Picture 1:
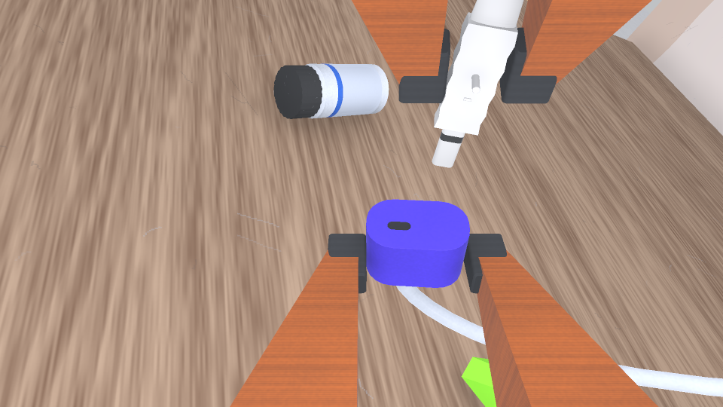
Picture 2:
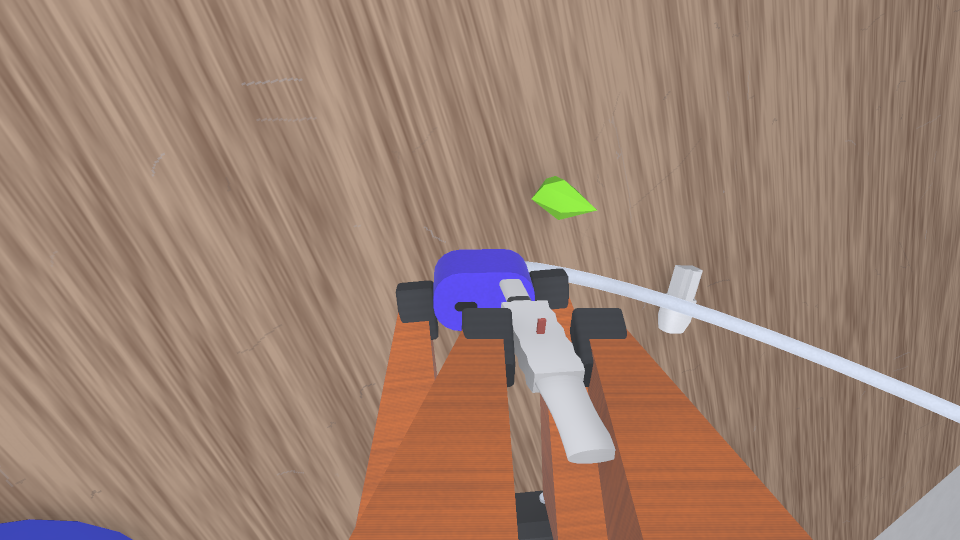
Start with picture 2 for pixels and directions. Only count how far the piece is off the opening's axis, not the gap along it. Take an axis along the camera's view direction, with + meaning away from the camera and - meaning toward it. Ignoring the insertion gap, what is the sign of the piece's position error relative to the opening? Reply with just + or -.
-

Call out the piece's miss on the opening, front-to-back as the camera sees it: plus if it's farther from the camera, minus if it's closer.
-10 mm

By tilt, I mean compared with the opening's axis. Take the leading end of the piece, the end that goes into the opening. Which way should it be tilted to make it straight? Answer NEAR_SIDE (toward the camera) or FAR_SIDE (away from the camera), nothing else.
FAR_SIDE

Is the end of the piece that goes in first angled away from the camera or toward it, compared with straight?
toward

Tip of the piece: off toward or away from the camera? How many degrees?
Toward, 4°

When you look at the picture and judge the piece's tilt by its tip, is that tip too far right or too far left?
The tip is too far left.

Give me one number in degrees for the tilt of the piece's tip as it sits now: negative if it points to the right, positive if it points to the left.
+7°

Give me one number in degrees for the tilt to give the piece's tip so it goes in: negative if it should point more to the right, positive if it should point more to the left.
-7°

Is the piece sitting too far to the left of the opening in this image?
No
